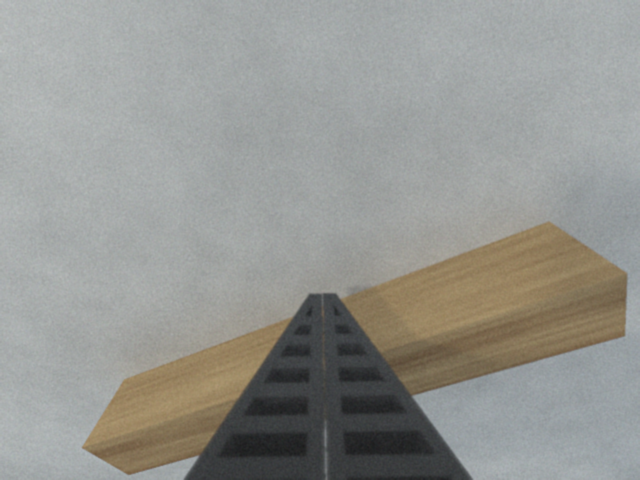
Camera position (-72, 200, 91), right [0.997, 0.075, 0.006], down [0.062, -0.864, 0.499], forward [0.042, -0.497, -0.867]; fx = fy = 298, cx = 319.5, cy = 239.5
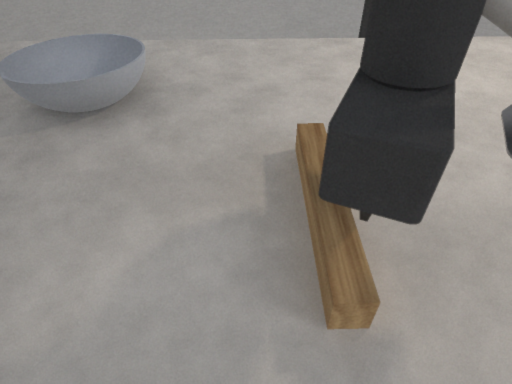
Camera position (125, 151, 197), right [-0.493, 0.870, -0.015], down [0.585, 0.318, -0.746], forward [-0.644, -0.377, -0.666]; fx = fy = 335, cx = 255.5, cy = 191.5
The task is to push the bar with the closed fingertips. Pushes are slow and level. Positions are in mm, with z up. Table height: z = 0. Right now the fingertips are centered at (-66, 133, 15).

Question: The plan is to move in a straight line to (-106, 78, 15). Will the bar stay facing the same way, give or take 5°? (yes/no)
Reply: no

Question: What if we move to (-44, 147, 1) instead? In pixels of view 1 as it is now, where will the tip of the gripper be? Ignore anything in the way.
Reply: (386, 247)

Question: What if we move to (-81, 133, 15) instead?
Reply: (275, 297)

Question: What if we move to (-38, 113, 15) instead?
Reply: (391, 346)
